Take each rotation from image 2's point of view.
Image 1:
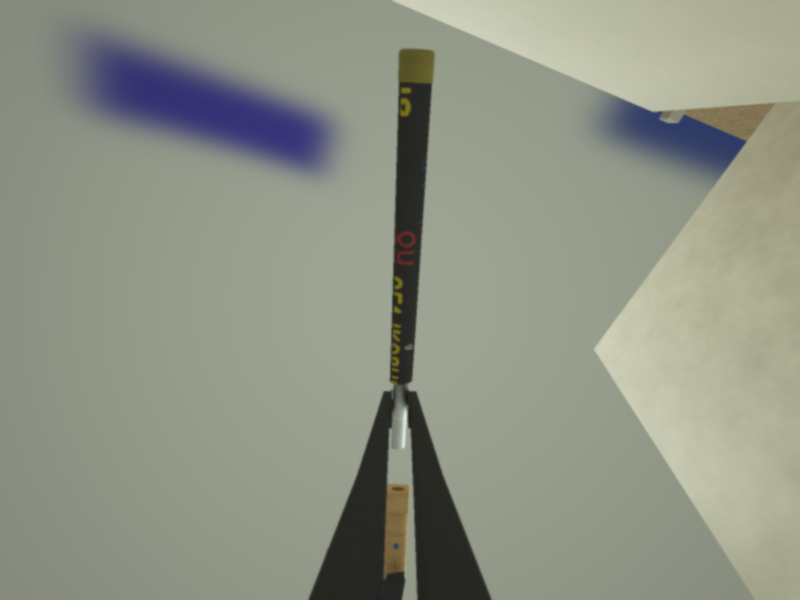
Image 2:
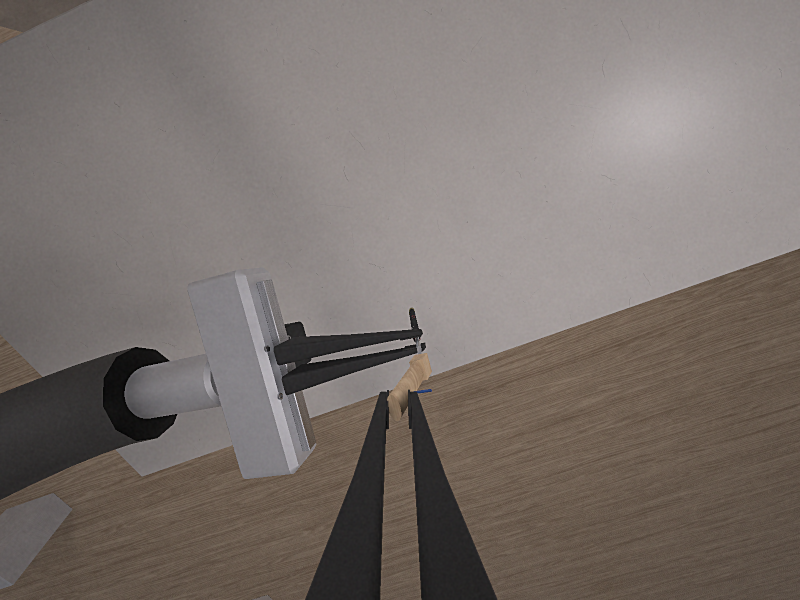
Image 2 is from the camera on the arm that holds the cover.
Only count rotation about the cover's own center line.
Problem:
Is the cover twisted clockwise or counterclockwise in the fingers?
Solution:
Counterclockwise
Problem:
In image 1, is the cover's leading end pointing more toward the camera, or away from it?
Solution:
Toward
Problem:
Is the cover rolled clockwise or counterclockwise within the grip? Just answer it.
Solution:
Counterclockwise
